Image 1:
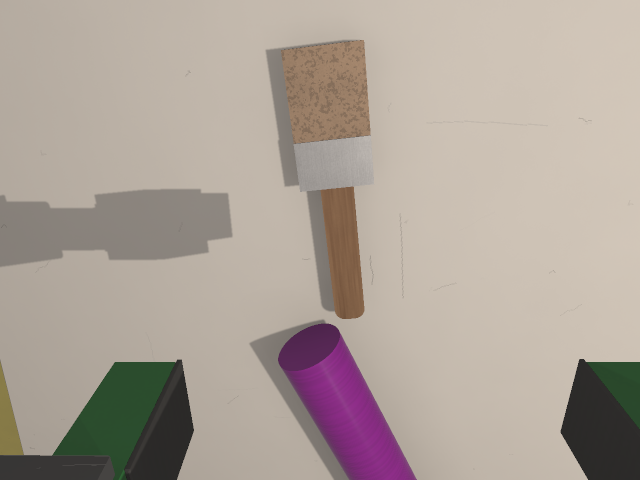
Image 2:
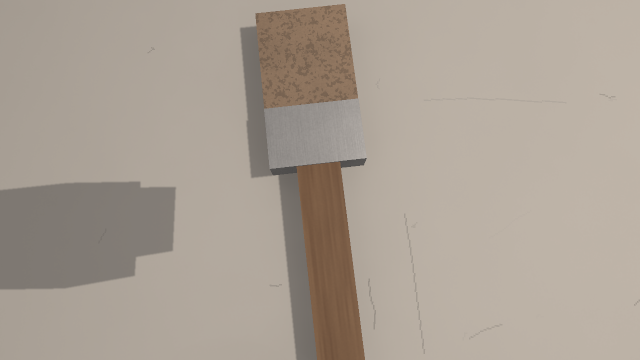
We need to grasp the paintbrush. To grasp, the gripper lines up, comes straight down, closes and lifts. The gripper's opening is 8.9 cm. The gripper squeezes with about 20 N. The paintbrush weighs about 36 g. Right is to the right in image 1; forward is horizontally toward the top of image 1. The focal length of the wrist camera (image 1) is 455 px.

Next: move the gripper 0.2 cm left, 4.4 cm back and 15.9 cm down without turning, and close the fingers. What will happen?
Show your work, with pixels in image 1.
Open fingertips: (269, 262) and (420, 261)
Their height above the table: 0.6 cm
Way in: clear.
The fingers overlap it by 0.6 cm from their tips.
Width at the pads: 1.9 cm
Once gripped, the pads press on it head-on.
Weight: about 36 g
Center of mass: (335, 175), 5.3 cm horizontally from the middle of where it's gripped
The pads can hold that.
Answer: It's held firmly, and lifts cleanly.

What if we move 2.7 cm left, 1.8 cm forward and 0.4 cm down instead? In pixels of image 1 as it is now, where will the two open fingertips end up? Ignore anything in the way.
(67, 318) and (455, 317)

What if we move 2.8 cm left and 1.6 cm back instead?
(85, 443) and (440, 445)

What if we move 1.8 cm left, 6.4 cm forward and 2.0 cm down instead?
(98, 107) and (504, 100)

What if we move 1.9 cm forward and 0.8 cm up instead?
(166, 353) and (608, 352)

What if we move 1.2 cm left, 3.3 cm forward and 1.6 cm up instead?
(73, 315) and (585, 314)

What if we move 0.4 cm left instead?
(170, 395) and (549, 396)
